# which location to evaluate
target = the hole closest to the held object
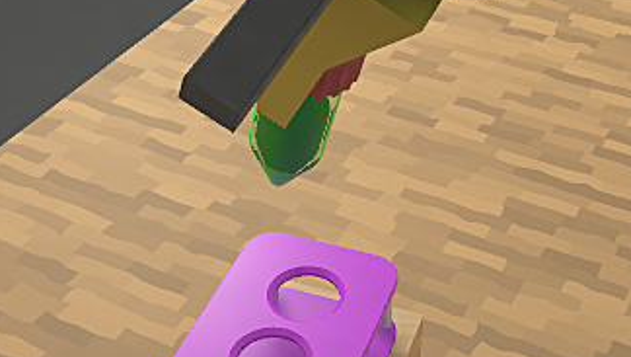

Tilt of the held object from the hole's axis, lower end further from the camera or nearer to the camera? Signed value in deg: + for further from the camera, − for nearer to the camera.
19

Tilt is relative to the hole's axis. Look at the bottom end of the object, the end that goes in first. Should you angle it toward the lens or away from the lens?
toward

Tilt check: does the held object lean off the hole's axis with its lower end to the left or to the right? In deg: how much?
Left, 11 degrees

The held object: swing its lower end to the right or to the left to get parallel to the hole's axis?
Right

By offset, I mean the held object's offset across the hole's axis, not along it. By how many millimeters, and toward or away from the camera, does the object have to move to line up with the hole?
2.3 mm toward the camera.

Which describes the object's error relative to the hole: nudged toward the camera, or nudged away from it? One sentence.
It's nudged away from the camera.

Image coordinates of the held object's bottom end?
[277, 178]

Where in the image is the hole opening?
[306, 293]

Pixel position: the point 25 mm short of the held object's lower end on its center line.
[290, 126]

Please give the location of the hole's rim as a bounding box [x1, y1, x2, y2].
[272, 270, 339, 318]

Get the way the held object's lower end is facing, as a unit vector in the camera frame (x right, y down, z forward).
[-0.26, 0.41, 0.87]

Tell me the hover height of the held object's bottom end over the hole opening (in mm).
45.9 mm

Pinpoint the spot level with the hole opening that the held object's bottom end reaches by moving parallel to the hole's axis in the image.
[288, 289]

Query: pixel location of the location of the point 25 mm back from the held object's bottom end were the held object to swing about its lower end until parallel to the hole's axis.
[270, 104]
